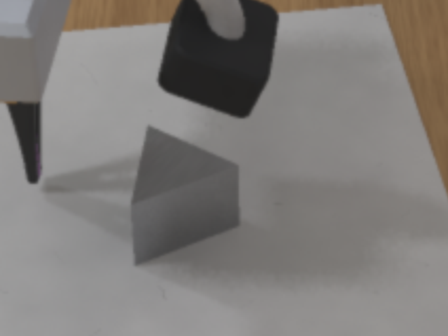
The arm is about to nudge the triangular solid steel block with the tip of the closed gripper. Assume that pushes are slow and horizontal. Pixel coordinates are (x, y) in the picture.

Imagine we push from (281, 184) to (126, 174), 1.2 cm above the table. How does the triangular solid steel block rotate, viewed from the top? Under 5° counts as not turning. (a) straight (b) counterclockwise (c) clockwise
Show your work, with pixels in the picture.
In the picture, it goes mostly left.
The center of mass is at (173, 195). Projected to the push's height, it's at (174, 205).
The push's line passes above the center of mass.
Pushing left, above the center of mass, turns it counterclockwise.
Answer: b
